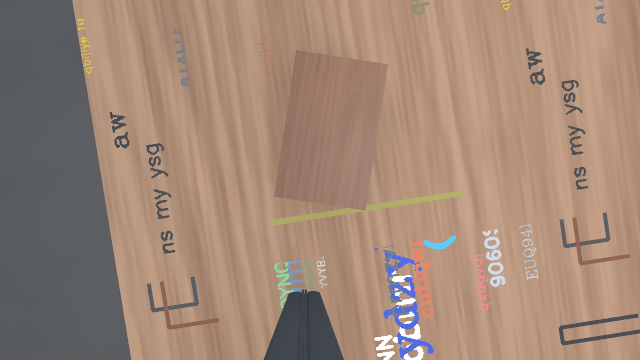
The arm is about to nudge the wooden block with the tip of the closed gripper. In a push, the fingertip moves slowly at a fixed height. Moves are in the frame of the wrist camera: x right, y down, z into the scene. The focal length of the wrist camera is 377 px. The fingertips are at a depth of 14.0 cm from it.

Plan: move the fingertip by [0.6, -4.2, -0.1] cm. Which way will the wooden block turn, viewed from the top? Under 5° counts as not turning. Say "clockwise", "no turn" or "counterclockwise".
no turn

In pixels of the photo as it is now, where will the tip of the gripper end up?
[321, 189]
